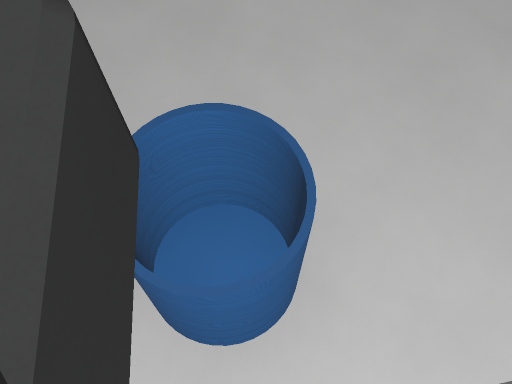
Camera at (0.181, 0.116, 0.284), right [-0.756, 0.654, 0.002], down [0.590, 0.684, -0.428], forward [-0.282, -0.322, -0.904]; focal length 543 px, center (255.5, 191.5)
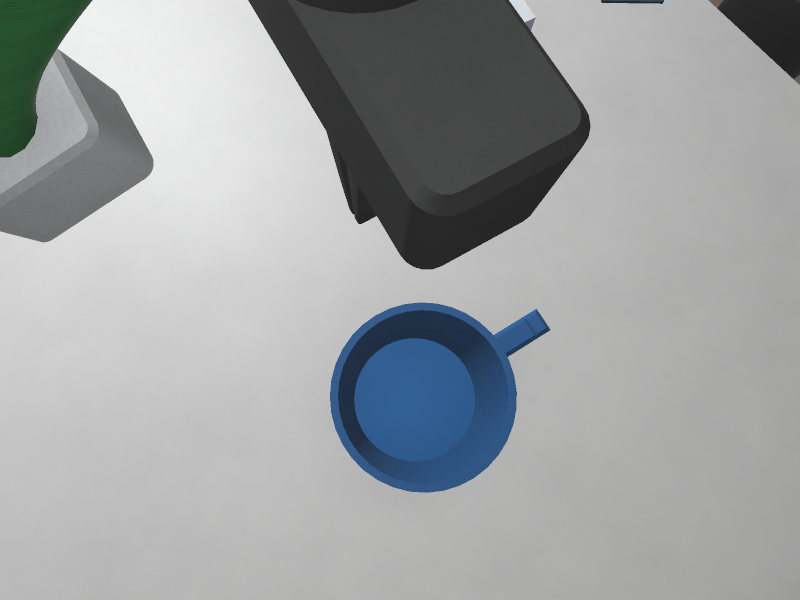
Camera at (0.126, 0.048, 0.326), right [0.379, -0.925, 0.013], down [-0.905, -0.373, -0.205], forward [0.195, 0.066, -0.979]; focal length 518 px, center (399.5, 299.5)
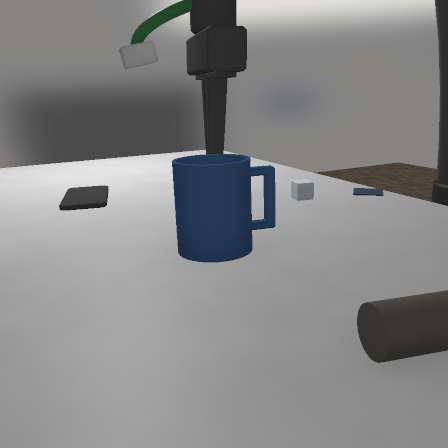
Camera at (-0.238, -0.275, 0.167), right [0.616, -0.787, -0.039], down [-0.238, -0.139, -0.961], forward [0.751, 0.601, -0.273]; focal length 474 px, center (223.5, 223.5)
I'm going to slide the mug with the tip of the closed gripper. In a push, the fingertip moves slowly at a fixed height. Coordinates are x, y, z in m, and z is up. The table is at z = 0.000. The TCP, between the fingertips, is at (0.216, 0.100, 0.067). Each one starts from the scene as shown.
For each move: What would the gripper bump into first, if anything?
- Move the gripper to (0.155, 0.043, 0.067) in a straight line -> The mug
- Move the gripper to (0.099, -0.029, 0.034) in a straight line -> The mug
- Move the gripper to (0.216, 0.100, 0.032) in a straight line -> Nothing
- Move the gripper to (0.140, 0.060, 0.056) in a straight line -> The mug
